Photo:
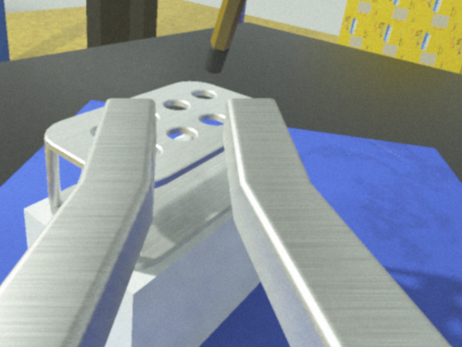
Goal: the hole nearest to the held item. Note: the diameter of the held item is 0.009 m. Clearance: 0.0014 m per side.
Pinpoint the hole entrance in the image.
(203,94)
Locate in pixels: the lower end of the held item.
(212,68)
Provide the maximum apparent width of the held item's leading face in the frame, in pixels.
15 px
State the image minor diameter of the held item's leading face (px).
9 px
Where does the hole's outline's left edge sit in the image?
(191,93)
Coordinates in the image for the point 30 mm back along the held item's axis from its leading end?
(229,14)
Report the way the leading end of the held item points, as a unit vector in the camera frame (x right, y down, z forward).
[-0.17, 0.66, 0.73]
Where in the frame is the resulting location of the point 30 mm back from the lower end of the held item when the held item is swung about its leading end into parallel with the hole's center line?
(219,3)
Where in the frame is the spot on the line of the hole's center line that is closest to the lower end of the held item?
(206,66)
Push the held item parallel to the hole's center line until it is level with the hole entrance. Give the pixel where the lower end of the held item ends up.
(209,97)
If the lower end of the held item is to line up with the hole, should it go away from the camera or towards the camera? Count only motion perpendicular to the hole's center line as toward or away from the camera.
Away
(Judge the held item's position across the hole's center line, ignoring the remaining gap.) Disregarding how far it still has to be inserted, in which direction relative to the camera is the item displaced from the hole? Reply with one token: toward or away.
toward
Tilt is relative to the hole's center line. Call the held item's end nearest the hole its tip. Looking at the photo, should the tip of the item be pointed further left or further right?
It should be pointed further right.
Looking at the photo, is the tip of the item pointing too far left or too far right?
It's pointing too far left.
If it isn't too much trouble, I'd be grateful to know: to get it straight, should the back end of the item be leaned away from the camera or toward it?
Away
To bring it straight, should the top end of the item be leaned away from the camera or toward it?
Lean it 22 degrees away from the camera.
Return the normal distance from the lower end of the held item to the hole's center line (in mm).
4.5 mm
